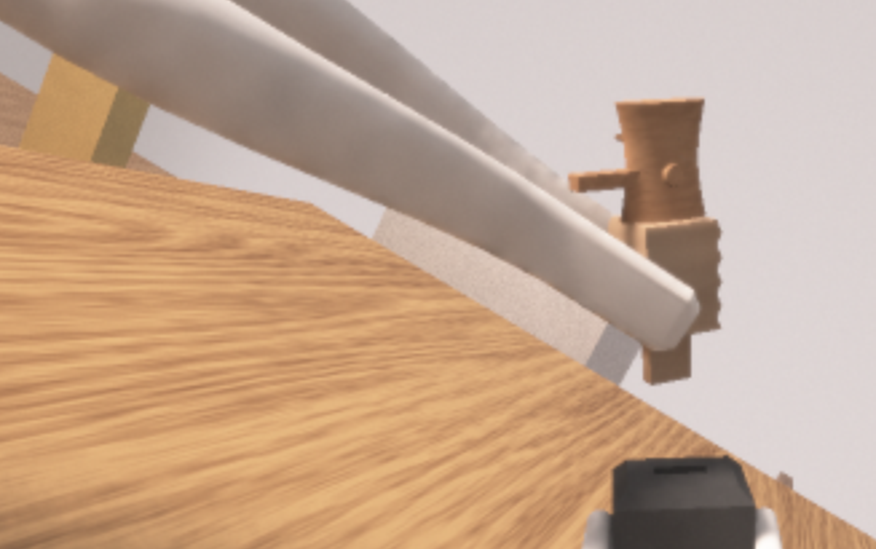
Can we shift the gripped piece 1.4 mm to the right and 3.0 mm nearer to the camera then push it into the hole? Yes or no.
No. Tilt the gripped piece's back end 5° further from the camera, pivoting on its tip. Turn it 27° clockwise, as seen from its back end. Then make that move, and push it straight in.
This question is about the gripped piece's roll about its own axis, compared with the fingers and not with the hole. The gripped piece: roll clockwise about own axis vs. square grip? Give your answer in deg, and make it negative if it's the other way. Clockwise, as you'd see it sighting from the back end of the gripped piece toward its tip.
-27
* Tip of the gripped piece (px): x=667, y=379
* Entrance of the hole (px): x=679, y=469
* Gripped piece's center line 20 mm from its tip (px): x=663, y=226
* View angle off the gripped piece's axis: 71°
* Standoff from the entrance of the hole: 11.8 mm
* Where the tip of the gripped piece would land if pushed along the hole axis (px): x=669, y=463
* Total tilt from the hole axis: 5°
